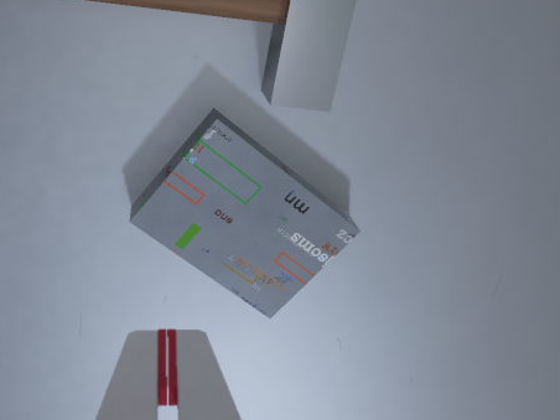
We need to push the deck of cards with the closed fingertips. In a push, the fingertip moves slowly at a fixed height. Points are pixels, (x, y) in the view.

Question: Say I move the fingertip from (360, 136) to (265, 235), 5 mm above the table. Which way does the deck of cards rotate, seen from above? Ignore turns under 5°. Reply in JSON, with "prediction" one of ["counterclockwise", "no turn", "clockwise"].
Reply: {"prediction": "clockwise"}
